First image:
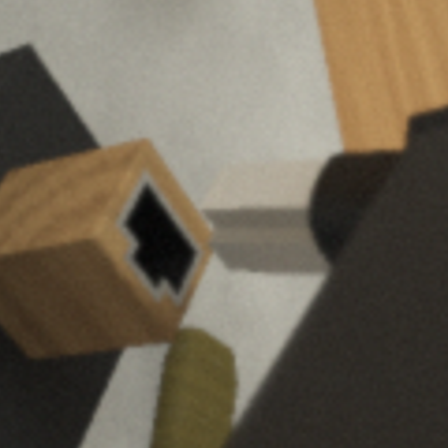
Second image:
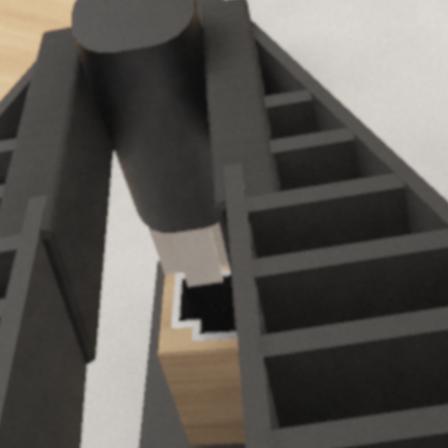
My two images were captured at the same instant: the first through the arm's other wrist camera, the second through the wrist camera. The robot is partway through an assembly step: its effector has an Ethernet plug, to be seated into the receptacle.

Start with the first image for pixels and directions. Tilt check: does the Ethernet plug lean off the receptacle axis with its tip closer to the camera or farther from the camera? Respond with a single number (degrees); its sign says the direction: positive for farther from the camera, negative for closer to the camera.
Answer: 5

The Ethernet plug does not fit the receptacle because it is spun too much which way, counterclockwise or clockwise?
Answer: counterclockwise

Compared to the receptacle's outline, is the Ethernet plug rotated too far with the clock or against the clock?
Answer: against

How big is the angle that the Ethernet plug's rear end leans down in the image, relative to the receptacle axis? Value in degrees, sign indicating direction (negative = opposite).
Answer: 7

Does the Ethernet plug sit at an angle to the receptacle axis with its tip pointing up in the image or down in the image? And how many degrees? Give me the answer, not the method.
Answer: 7 deg up
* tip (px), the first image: (235, 219)
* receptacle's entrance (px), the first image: (161, 239)
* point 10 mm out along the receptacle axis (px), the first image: (228, 227)
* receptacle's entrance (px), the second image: (219, 297)
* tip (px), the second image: (202, 248)
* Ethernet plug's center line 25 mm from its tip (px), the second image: (173, 150)
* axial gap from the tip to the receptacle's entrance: 11 mm
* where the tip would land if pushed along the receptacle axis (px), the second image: (215, 294)
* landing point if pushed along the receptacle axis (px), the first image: (160, 233)
